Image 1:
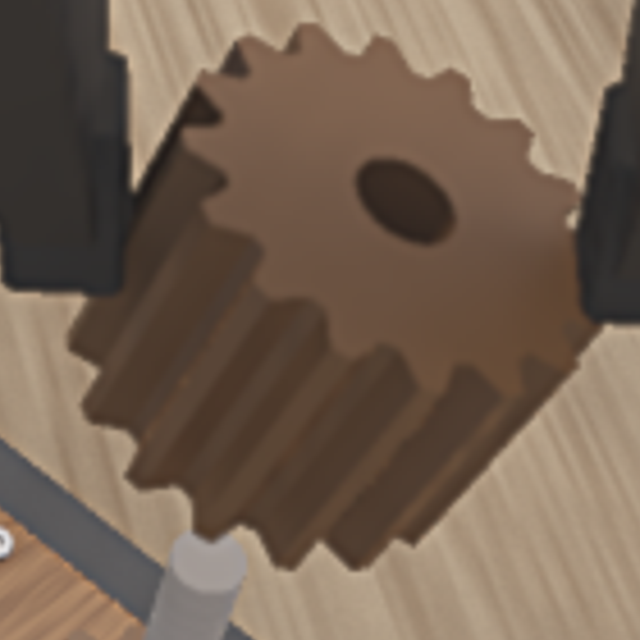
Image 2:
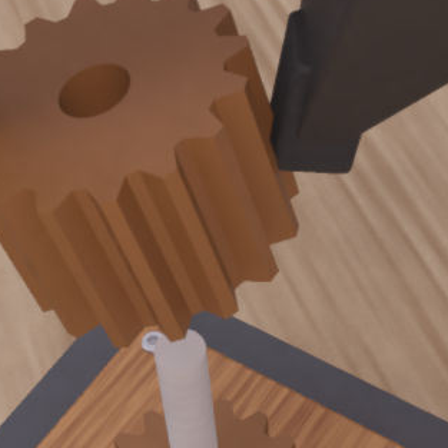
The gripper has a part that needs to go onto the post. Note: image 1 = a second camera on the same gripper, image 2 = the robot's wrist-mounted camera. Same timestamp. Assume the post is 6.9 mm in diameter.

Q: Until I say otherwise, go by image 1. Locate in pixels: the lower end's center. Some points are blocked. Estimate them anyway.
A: (270, 389)
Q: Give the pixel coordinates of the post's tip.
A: (209, 560)
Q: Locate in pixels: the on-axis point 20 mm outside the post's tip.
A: (257, 419)
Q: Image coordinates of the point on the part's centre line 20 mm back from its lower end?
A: (386, 227)
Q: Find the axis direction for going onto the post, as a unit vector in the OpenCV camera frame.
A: [-0.25, 0.61, 0.75]
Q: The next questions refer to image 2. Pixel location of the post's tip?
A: (179, 349)
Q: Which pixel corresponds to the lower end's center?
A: (160, 230)
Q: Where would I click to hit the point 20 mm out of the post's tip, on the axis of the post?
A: (165, 251)
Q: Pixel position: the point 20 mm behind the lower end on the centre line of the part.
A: (103, 110)
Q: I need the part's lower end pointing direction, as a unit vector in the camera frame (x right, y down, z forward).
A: [0.32, 0.62, 0.72]
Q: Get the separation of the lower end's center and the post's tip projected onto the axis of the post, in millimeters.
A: 23.9 mm
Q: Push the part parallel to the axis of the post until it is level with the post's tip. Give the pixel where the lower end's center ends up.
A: (178, 349)
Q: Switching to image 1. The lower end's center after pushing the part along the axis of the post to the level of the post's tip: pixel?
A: (211, 560)
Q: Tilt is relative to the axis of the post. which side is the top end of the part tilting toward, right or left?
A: right
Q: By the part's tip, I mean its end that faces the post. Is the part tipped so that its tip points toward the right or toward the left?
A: Its tip points toward the left.
